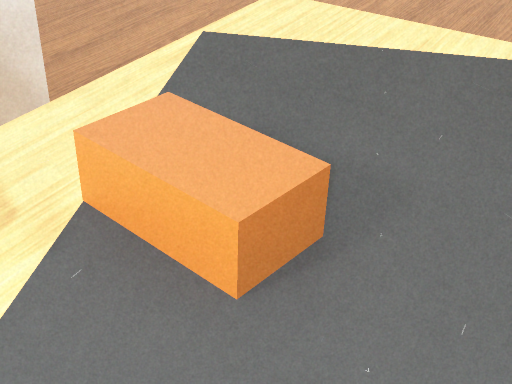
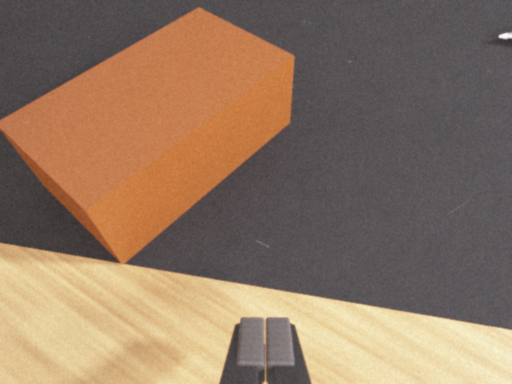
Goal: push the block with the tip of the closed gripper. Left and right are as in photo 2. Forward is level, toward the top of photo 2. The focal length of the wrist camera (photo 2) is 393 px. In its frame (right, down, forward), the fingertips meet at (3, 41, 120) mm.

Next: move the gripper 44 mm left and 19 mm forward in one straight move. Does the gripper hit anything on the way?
No.
